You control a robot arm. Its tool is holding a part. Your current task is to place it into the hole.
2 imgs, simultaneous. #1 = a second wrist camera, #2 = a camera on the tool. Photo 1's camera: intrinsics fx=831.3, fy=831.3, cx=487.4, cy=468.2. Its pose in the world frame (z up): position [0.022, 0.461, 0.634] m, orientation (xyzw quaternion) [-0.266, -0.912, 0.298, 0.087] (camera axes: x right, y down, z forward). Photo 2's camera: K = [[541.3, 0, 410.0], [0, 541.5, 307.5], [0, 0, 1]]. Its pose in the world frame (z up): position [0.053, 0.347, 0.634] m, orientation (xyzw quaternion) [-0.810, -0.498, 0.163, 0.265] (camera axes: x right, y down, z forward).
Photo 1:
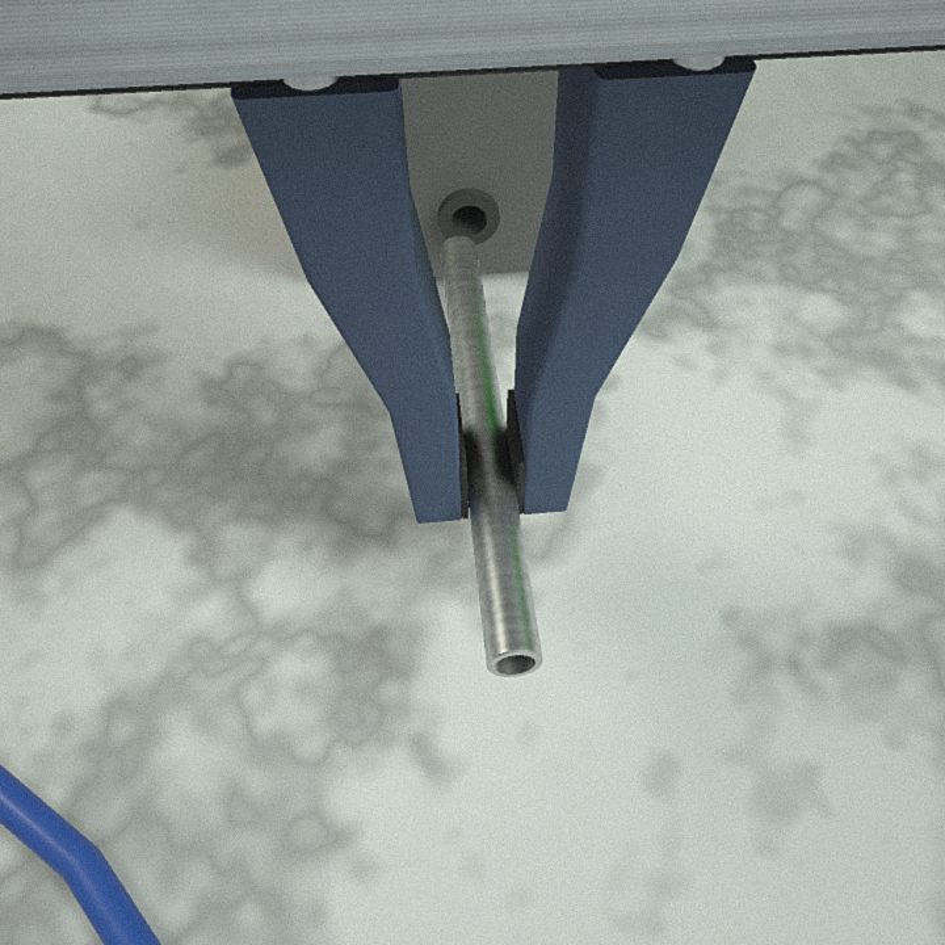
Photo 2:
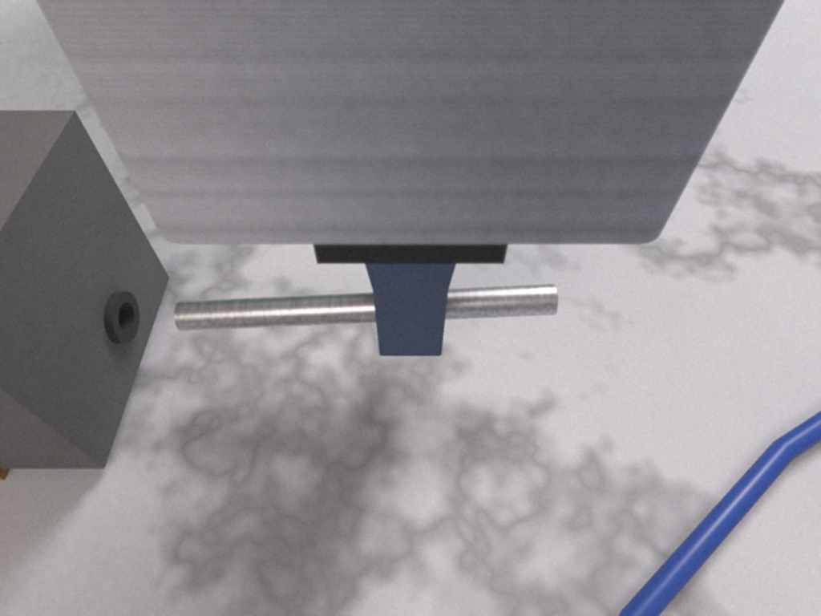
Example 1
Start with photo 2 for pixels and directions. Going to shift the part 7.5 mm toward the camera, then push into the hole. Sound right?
No. That move goes the wrong way. Tilt the part's tail end 2° down in the image and 3° away from the camera, pivoting on its leading end. Shift the part 7.5 mm away from the camera. Then push it straight in.
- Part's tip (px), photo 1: [458, 251]
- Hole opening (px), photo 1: [469, 220]
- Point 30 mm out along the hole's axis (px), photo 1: [480, 303]
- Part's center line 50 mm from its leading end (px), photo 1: [480, 407]
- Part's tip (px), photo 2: [181, 316]
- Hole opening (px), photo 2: [126, 317]
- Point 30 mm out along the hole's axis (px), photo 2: [228, 317]
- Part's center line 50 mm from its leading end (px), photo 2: [358, 308]
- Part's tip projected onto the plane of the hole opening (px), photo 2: [112, 316]
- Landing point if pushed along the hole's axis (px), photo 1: [452, 200]
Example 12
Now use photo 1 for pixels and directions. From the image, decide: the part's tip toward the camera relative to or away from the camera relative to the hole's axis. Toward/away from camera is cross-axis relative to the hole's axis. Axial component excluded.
Toward
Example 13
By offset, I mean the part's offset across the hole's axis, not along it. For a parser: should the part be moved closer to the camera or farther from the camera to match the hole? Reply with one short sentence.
It should be moved farther from the camera.
